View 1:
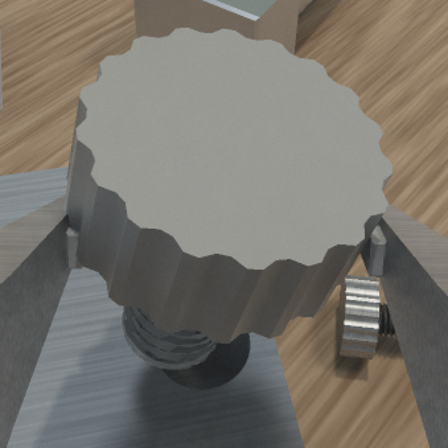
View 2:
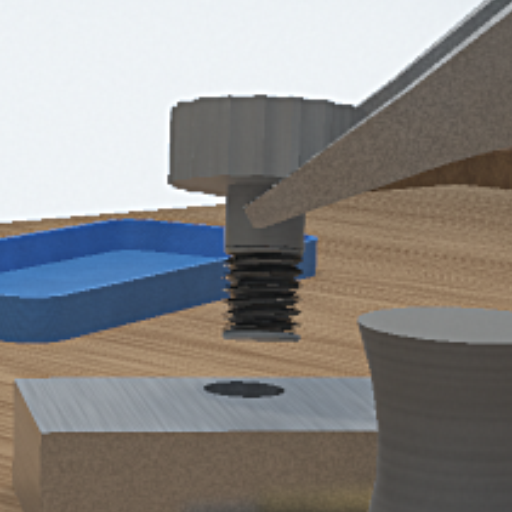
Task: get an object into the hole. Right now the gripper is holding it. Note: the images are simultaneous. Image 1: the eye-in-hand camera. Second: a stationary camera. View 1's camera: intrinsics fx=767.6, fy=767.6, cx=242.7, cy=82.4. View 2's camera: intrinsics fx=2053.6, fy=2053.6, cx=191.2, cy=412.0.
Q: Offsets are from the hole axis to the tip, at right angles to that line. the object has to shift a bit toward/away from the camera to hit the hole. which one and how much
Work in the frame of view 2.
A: away, 6.1 mm

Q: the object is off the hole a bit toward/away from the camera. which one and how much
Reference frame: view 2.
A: toward, 6.1 mm

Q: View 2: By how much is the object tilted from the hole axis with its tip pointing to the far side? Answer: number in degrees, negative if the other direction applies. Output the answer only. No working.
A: -12.5

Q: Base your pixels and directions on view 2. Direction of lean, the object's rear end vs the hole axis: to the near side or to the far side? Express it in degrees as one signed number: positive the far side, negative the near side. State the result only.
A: 12.5
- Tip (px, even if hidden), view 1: (170, 324)
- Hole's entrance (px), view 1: (202, 343)
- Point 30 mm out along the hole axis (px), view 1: (202, 259)
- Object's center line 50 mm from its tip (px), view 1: (231, 155)
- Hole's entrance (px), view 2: (244, 389)
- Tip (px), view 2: (260, 340)
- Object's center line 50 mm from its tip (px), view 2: (268, 134)
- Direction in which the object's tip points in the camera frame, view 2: [-0.04, 1.00, -0.01]
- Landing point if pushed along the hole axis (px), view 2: (258, 394)
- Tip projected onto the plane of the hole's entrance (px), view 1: (172, 358)

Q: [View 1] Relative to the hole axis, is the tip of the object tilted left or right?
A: Left

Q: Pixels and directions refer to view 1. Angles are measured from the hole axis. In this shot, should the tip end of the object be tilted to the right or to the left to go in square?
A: It should be tilted to the right.
